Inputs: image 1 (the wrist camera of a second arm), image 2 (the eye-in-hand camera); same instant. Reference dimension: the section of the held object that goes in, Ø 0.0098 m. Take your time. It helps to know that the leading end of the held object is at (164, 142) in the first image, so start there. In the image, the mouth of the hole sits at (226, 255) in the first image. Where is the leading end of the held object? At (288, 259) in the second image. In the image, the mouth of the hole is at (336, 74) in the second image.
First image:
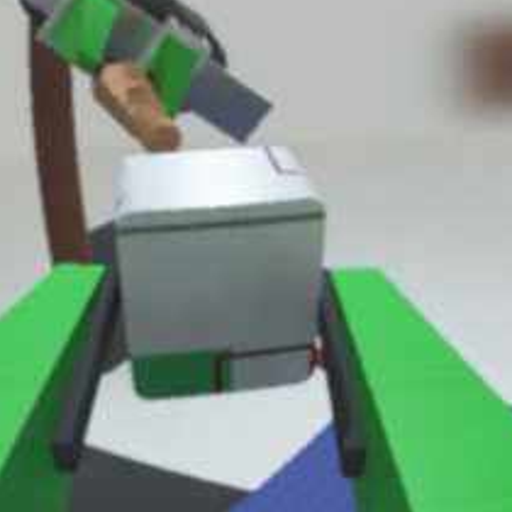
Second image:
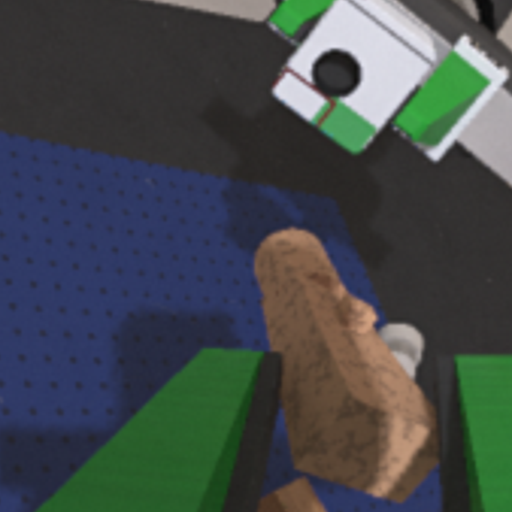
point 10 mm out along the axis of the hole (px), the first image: (216, 222)
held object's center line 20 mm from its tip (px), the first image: (136, 107)
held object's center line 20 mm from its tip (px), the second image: (326, 343)
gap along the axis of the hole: 67.7 mm
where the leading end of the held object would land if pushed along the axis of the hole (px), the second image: (328, 118)
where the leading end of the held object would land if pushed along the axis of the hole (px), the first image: (196, 307)
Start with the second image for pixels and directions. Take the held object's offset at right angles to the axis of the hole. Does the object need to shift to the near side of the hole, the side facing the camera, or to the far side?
near
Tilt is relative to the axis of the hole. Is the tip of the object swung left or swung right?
It's swung left.
